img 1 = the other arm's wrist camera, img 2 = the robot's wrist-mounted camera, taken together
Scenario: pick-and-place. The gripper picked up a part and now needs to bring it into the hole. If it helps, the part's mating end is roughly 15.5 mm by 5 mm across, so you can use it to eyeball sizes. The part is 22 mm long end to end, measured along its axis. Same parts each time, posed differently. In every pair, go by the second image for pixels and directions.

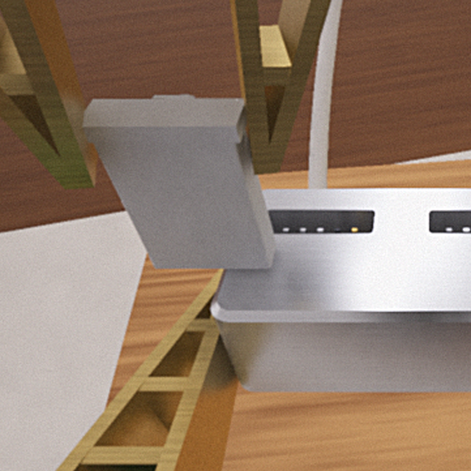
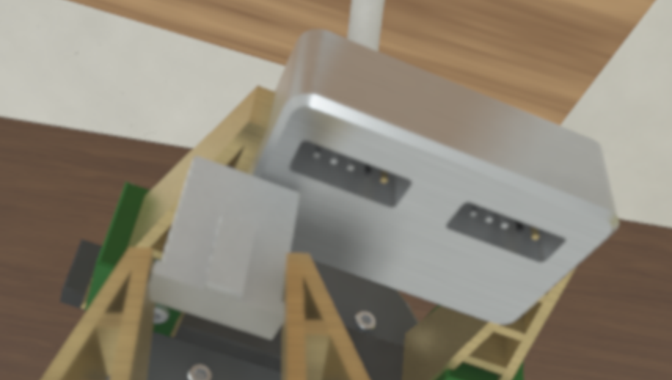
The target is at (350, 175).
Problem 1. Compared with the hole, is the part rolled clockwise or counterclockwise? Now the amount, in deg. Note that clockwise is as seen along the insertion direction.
0°

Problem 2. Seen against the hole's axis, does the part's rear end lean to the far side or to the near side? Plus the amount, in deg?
Far side, 2°

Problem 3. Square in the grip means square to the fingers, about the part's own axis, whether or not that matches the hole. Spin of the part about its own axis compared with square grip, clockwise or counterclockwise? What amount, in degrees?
Clockwise, 17°

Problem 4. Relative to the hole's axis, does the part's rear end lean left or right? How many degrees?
Left, 1°

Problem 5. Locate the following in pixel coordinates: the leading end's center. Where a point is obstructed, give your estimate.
(242, 185)

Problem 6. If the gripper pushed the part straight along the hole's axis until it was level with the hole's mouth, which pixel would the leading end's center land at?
(243, 184)

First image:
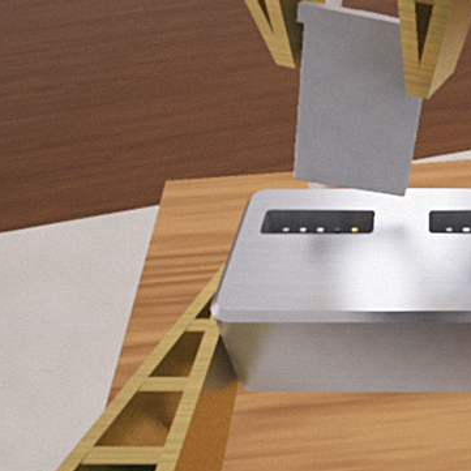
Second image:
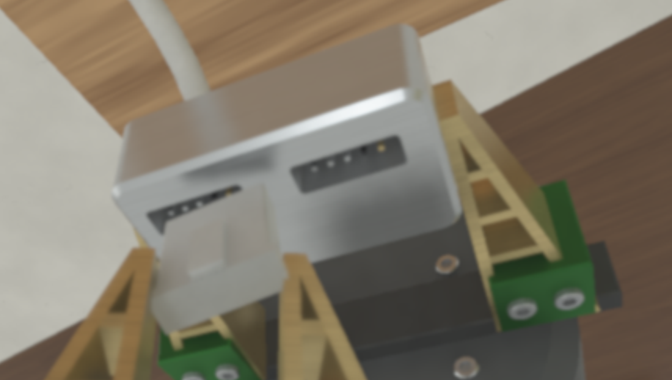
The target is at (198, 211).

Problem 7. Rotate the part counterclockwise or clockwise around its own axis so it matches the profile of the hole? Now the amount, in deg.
0°

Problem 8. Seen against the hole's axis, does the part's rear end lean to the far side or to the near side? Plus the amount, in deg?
Near side, 20°

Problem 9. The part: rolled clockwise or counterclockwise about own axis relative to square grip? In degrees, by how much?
Counterclockwise, 25°

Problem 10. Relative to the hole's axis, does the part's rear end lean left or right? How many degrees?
Right, 1°

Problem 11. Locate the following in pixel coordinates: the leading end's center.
(220, 216)

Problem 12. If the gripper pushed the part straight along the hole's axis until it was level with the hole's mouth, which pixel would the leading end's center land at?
(222, 192)

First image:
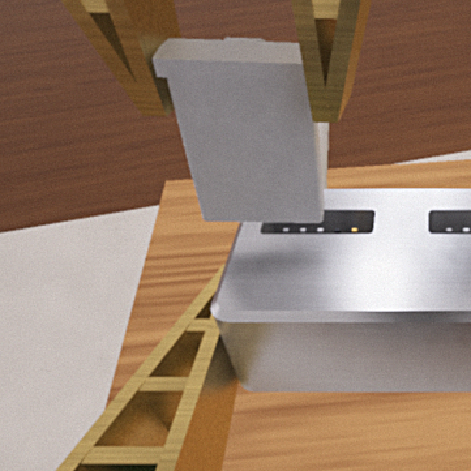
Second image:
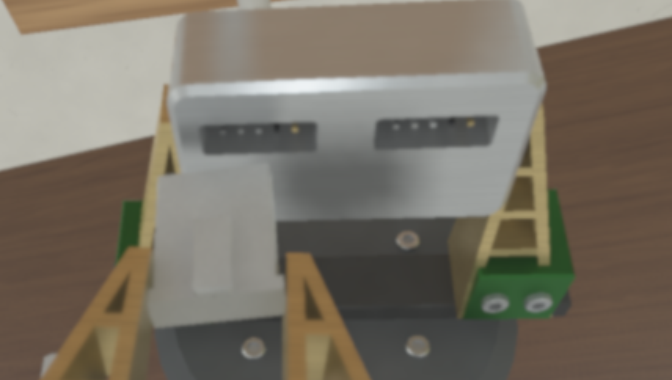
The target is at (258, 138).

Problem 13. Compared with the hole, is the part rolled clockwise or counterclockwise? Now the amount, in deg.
Counterclockwise, 4°

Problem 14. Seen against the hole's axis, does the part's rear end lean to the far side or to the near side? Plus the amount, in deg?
Near side, 2°

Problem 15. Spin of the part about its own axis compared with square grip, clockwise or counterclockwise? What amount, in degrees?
Counterclockwise, 8°

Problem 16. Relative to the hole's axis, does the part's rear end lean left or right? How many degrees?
Right, 3°

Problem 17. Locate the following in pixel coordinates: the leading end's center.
(215, 181)

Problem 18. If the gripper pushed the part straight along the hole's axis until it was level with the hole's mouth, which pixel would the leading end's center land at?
(217, 158)

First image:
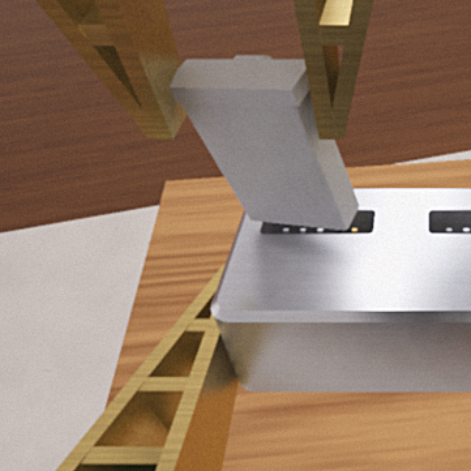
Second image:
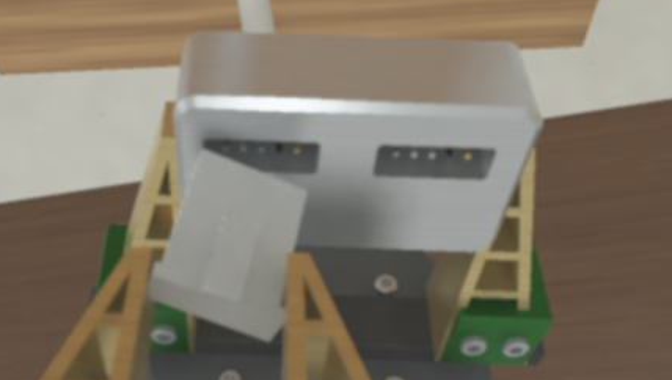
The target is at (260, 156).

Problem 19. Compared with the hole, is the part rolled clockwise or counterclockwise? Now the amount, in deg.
Clockwise, 18°

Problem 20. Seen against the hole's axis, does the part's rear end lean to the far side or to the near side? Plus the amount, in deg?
Far side, 6°

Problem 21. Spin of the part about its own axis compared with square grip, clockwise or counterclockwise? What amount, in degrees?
Clockwise, 17°

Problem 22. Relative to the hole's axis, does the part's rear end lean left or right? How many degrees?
Left, 11°

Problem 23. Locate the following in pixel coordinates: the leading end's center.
(250, 179)

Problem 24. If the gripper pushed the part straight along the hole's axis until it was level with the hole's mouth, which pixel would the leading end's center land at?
(251, 166)

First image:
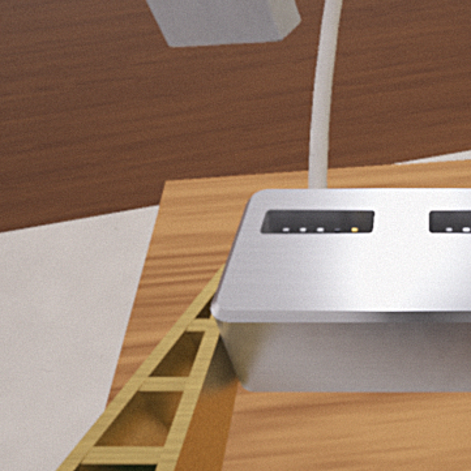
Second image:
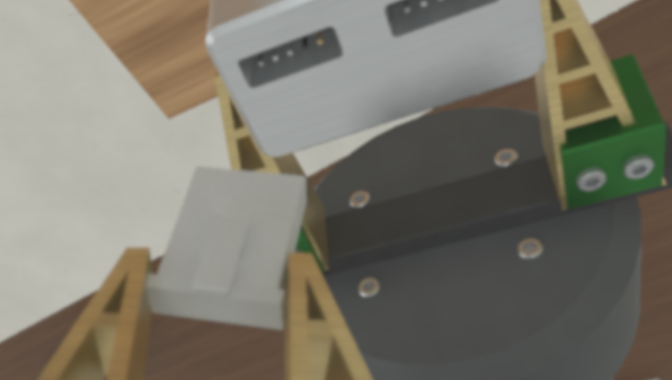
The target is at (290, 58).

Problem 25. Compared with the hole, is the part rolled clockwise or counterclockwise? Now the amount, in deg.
Clockwise, 19°

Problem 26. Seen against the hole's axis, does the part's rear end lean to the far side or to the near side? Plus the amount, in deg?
Far side, 3°

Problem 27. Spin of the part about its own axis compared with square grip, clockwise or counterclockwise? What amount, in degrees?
Counterclockwise, 6°

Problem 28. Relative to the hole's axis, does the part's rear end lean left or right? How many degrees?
Left, 11°

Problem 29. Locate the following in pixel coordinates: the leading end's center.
(251, 182)

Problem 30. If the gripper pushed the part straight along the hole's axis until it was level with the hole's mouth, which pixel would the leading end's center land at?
(256, 70)
